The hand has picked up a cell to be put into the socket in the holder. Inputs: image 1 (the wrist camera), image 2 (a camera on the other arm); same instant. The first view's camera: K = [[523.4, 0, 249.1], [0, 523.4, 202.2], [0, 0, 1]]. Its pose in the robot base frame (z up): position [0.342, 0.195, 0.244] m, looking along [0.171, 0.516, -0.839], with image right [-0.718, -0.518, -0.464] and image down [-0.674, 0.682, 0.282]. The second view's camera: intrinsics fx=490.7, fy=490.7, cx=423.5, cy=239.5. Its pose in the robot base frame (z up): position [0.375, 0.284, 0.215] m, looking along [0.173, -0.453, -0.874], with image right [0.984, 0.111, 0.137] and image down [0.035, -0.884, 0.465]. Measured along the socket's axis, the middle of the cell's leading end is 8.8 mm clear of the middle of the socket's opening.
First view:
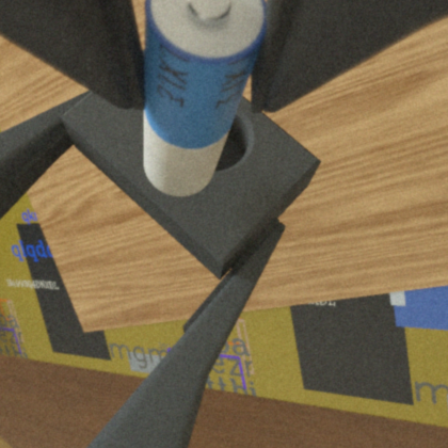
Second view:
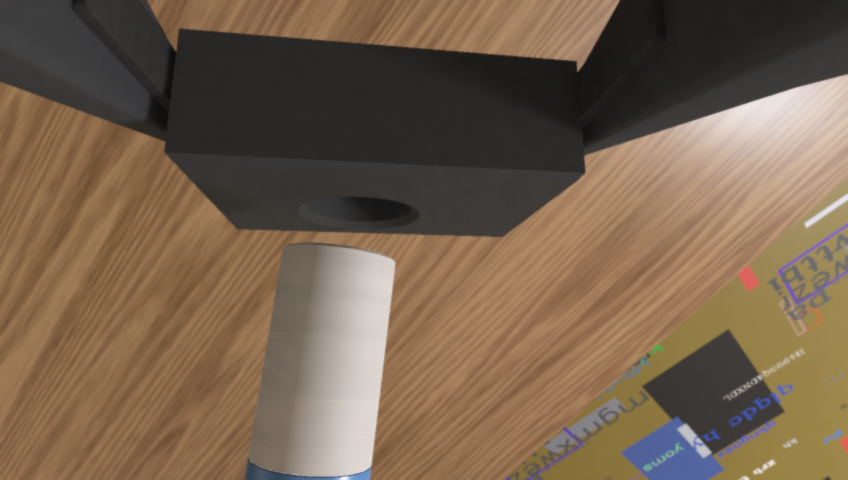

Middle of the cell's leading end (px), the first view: (179, 163)
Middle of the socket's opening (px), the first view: (212, 135)
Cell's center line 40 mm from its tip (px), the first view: (199, 55)
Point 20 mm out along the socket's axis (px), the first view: (215, 87)
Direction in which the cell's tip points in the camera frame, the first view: [-0.19, 0.29, 0.94]
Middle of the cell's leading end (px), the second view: (340, 253)
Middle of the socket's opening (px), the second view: (359, 215)
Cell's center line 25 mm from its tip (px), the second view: (310, 461)
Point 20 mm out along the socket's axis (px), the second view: (356, 344)
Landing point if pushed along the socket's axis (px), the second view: (342, 188)
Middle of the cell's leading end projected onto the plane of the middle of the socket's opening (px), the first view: (180, 179)

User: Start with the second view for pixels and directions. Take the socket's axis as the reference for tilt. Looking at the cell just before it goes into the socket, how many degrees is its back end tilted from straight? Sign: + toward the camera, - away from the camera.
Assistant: -2°

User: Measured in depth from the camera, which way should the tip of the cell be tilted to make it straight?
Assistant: Away from the camera

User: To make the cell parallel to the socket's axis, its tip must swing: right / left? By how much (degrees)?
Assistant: Left, 6 deg

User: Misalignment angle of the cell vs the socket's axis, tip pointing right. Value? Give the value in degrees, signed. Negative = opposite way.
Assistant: 6

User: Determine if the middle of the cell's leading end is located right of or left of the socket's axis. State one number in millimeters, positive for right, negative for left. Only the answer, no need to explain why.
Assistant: -2.5

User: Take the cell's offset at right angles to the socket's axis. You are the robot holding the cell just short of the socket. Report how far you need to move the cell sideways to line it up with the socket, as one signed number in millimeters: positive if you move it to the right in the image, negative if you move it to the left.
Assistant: +2.5 mm

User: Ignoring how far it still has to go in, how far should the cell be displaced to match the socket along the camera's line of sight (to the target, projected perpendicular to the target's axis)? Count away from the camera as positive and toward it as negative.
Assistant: +12.8 mm

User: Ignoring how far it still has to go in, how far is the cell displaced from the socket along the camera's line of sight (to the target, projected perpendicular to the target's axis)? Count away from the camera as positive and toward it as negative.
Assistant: -12.8 mm

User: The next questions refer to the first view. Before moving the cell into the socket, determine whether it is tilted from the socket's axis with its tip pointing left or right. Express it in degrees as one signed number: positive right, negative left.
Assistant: -5

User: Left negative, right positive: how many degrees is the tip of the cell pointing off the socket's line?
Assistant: -5°

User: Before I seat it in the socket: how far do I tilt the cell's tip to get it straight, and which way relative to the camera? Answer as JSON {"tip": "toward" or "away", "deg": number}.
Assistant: {"tip": "toward", "deg": 3}

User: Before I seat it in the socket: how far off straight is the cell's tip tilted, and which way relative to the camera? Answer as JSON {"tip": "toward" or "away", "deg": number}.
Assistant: {"tip": "away", "deg": 3}
